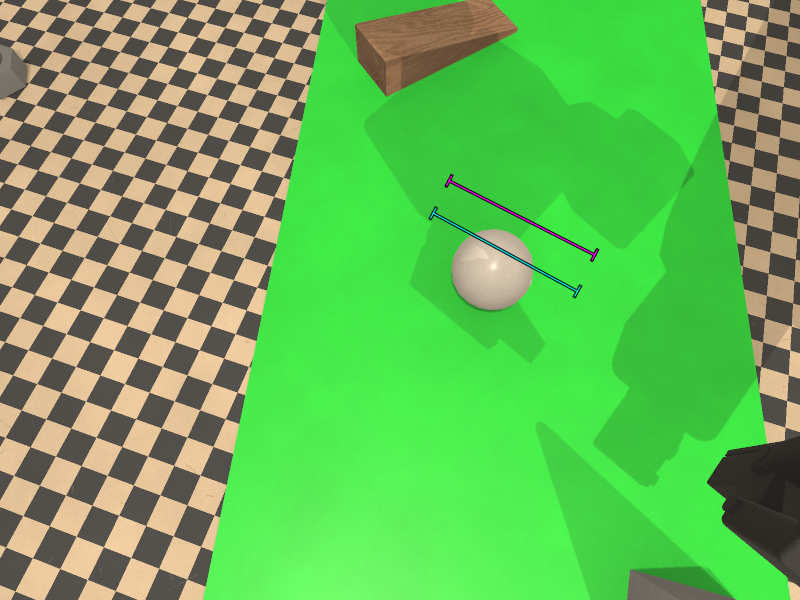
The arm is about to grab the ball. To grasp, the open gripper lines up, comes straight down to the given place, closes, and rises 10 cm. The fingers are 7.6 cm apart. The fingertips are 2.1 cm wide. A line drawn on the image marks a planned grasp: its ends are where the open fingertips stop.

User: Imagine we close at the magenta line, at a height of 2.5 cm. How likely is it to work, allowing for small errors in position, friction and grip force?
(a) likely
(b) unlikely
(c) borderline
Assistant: b
